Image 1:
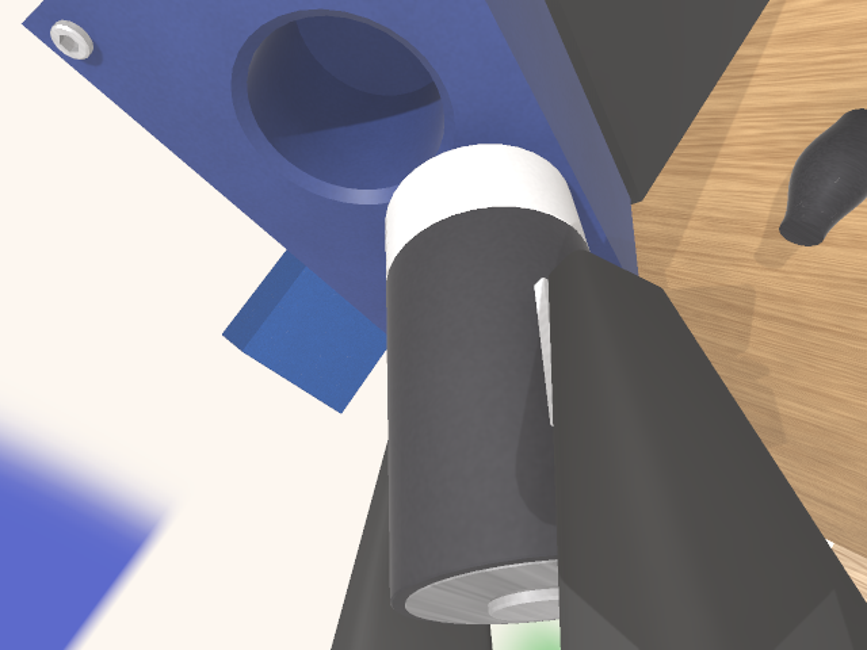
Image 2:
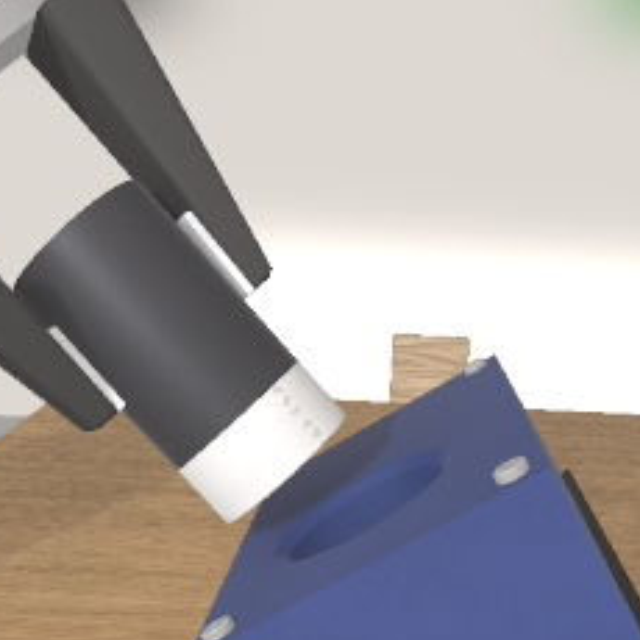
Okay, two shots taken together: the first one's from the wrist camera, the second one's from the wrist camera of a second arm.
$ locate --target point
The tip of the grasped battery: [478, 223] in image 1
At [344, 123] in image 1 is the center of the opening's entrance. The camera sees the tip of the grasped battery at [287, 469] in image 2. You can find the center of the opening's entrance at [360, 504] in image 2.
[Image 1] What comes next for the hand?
Tilt the grasped battery's back end 9 deg left and 7 deg away from the camera, pivoting on its tip. Move the grasped battery 26.1 mm left and 8.0 mm towards the camera. Then guide it straight in.
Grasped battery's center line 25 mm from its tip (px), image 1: [496, 336]
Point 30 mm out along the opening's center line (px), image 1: [301, 259]
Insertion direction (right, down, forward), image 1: [0.11, -0.83, 0.54]
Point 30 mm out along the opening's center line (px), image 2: [275, 362]
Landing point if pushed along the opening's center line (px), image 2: [308, 503]
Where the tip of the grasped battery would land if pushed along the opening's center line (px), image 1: [481, 189]
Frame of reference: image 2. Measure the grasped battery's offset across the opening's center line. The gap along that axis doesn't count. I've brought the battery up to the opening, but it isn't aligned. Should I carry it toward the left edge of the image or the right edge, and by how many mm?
The right edge, 8.7 mm
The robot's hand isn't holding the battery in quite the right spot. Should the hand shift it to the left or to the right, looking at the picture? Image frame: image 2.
It should shift it to the right.
